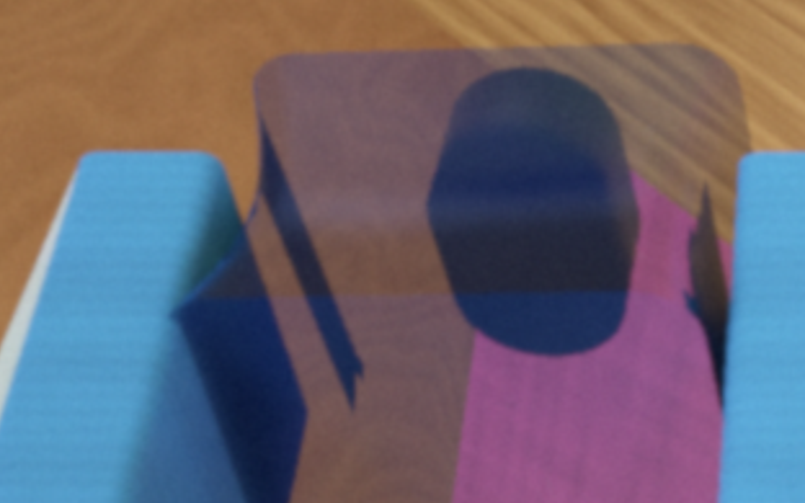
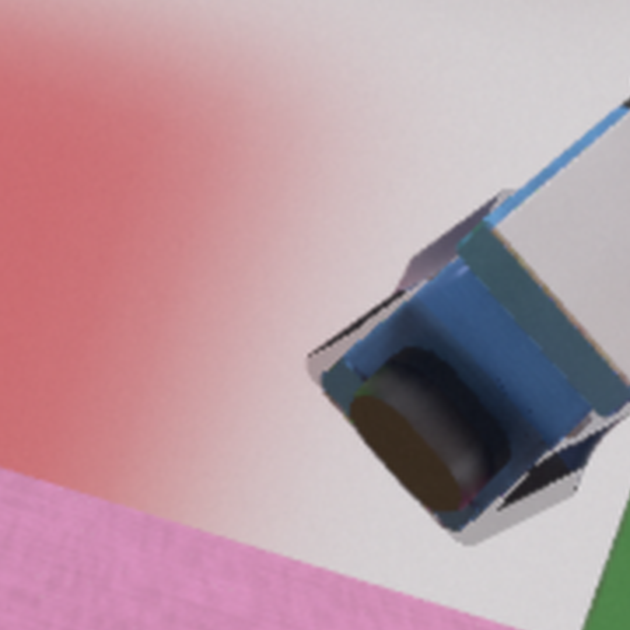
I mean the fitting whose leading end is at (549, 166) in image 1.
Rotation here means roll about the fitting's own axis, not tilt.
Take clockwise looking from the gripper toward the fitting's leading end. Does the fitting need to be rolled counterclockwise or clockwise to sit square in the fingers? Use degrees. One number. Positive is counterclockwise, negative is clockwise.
-5
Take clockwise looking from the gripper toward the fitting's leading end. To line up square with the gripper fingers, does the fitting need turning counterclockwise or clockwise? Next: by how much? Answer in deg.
clockwise, 5°
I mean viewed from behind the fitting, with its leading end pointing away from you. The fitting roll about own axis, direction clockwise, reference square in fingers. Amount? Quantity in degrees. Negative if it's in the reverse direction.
-5
